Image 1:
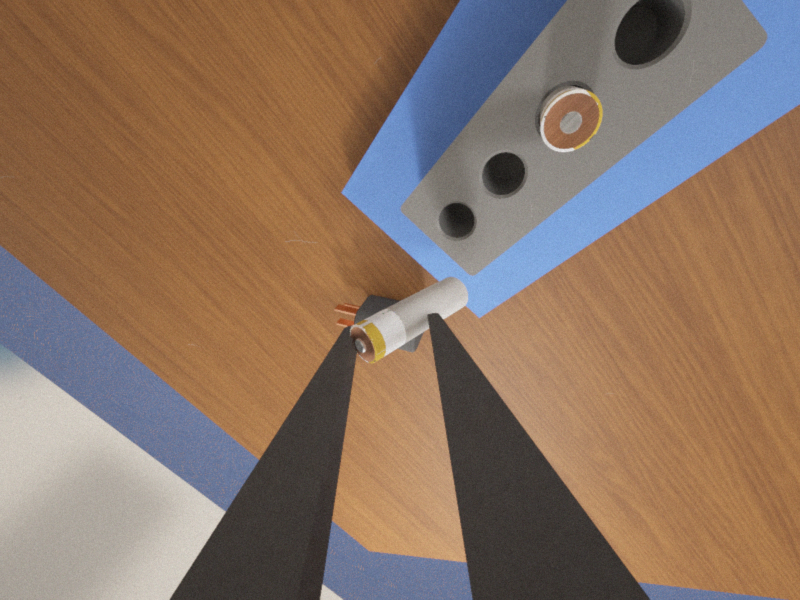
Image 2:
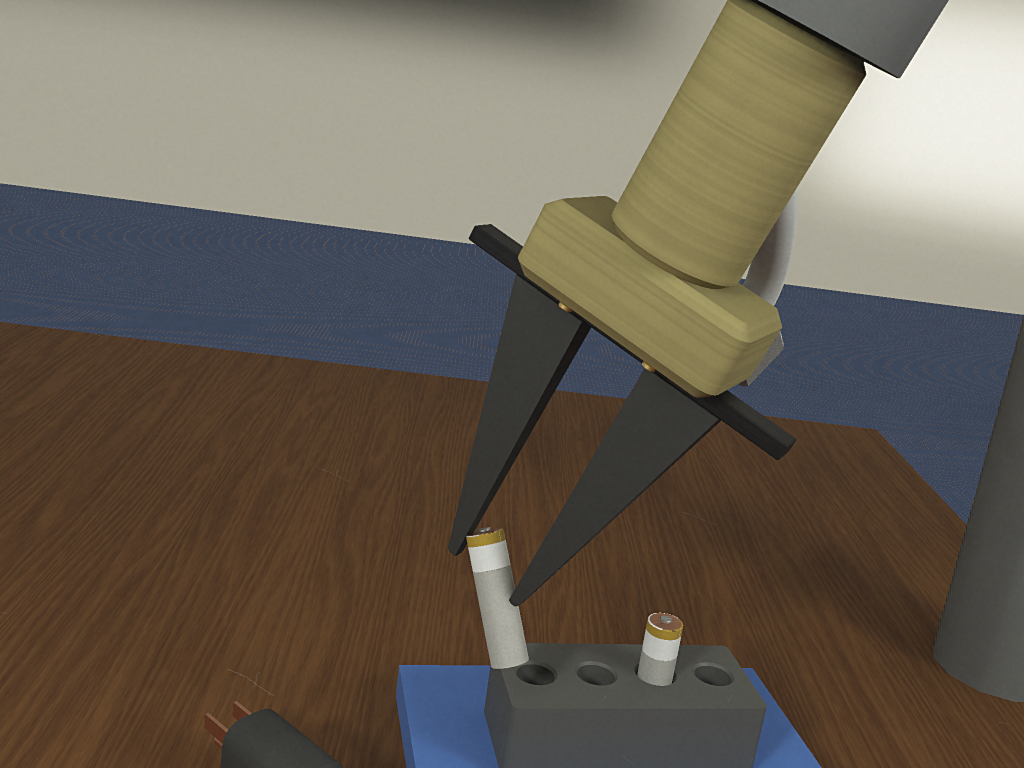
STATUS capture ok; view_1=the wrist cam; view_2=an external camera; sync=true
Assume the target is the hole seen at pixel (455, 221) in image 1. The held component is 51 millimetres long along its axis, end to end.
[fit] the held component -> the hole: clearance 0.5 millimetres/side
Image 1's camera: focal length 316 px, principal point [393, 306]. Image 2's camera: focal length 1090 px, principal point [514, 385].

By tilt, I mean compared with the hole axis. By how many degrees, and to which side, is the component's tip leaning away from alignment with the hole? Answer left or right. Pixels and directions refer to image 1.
26 degrees, right

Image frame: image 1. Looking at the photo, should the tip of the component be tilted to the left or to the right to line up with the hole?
To the left.

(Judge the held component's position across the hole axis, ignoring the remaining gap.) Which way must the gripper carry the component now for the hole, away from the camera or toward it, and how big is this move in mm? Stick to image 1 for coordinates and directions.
Toward the camera, 22 mm.

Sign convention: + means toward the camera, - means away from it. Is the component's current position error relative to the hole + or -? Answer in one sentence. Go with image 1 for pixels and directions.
The error is -.

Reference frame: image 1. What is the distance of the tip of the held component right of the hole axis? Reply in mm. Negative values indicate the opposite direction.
12

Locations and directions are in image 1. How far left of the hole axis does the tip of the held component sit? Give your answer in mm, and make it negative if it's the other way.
-12
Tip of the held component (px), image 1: [454, 292]
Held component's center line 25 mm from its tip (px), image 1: [413, 315]
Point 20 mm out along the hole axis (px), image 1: [445, 240]
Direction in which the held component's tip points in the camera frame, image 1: [0.73, -0.37, 0.57]
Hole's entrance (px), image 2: [535, 672]
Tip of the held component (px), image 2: [510, 664]
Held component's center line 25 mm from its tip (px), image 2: [497, 597]
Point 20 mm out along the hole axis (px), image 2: [542, 628]
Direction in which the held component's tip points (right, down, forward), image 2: [0.19, 0.98, -0.03]
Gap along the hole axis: 16 mm
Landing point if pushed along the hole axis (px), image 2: [504, 701]
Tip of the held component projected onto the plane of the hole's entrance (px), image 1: [461, 274]
